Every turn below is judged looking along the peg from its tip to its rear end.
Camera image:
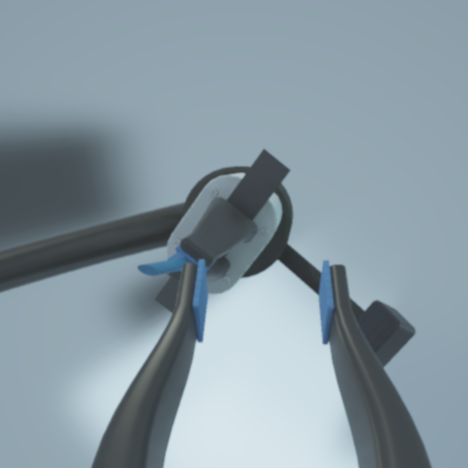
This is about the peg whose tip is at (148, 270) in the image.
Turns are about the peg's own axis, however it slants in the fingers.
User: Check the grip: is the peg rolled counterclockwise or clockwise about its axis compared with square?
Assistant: Counterclockwise
